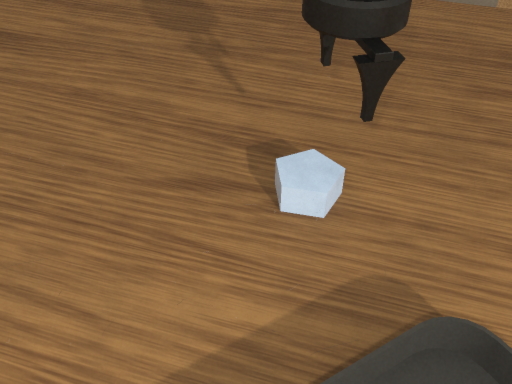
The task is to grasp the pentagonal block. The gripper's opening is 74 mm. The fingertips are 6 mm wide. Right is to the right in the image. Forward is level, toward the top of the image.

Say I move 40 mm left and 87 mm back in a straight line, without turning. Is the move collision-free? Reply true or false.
true
